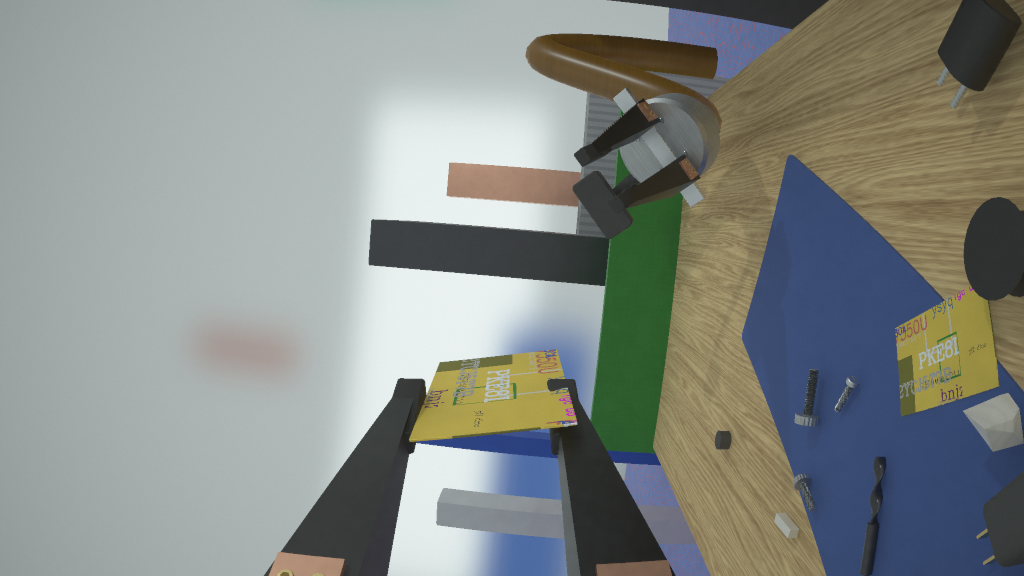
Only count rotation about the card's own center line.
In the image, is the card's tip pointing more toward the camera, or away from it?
away
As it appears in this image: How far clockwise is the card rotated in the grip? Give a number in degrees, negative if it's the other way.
-7
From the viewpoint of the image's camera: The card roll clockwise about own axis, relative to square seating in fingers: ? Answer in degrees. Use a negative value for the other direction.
-7
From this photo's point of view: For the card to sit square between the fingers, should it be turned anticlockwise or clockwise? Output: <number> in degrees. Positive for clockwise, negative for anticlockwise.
7
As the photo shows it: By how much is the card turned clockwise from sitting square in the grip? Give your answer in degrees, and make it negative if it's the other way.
-7
